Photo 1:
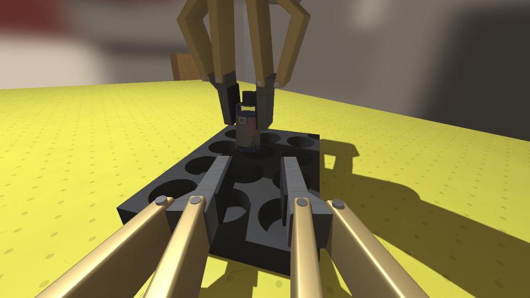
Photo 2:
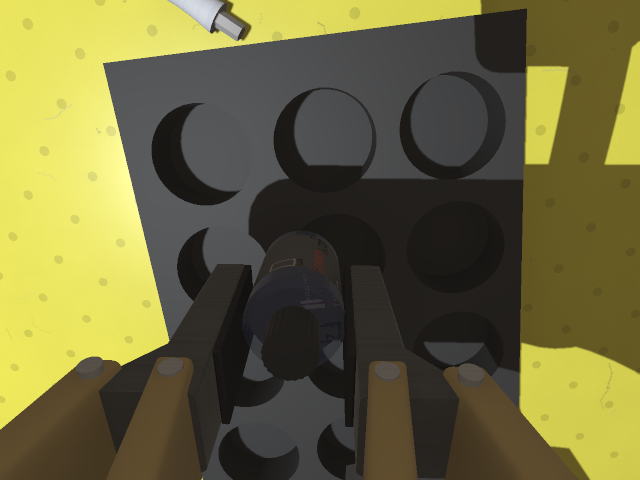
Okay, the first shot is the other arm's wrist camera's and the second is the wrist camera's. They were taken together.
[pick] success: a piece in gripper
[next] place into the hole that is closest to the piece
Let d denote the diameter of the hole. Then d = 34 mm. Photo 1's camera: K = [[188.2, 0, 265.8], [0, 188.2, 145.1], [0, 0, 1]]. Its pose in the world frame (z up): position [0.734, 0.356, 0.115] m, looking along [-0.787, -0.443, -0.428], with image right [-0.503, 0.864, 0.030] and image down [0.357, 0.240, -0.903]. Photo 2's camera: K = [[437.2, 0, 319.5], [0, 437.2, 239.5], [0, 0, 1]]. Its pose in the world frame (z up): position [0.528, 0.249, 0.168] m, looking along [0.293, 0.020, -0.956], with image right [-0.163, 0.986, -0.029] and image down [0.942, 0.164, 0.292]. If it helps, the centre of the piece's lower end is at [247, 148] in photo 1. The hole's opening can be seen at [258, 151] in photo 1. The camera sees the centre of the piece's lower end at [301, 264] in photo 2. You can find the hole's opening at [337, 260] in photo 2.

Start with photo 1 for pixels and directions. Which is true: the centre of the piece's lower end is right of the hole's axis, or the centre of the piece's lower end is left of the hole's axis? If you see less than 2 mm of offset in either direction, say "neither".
left
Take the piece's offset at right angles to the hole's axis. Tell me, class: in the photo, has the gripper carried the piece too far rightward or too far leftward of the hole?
It has carried it too far leftward.
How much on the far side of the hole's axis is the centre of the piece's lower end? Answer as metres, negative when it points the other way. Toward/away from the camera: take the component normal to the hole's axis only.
0.0043
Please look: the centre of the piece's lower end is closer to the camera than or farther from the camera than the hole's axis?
farther
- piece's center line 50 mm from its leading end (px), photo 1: [248, 102]
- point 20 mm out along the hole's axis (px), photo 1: [259, 134]
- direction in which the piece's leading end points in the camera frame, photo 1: [-0.06, 0.90, 0.42]
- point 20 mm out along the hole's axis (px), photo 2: [338, 281]
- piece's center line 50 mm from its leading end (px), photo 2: [293, 332]
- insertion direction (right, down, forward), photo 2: [0.03, -0.29, 0.96]
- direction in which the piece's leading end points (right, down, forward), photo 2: [0.00, -0.28, 0.96]
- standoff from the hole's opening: 0.0023 m
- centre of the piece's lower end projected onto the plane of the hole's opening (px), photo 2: [302, 262]
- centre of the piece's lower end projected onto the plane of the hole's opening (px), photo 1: [247, 149]
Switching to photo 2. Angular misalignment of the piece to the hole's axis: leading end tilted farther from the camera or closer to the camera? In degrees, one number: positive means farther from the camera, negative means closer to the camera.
1.1
